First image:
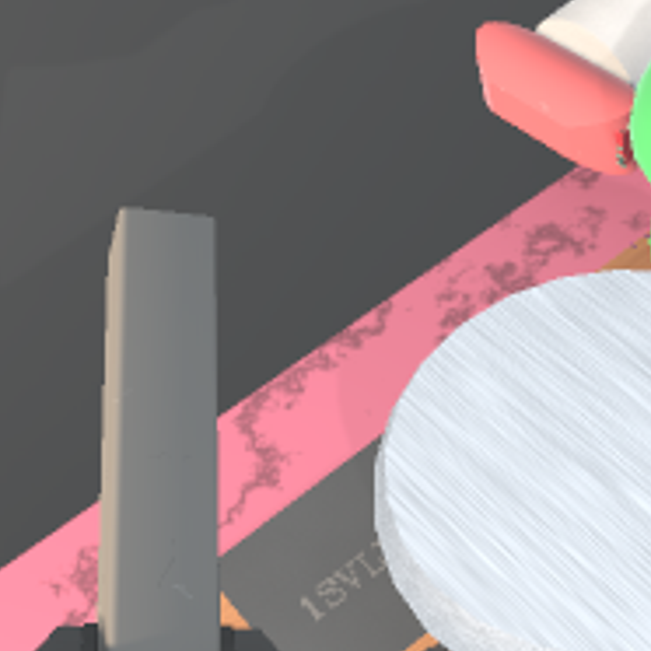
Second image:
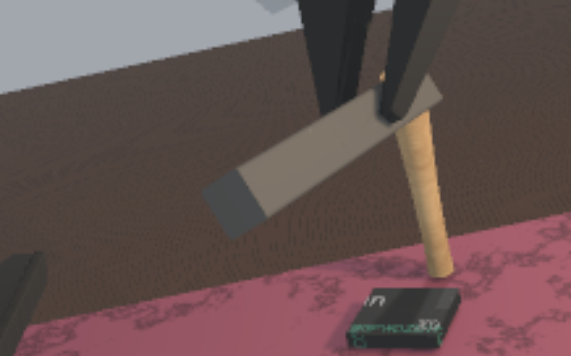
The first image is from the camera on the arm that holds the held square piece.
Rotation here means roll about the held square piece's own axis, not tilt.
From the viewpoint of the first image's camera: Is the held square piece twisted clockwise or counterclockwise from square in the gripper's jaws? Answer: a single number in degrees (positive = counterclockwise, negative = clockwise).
-9

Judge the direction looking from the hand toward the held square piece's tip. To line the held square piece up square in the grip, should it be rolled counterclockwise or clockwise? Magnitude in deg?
Counterclockwise, 9°

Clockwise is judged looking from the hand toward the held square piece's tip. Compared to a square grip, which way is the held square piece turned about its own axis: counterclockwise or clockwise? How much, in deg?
Clockwise, 9°

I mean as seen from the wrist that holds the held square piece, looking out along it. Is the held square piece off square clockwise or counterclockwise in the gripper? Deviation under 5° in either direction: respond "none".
Clockwise
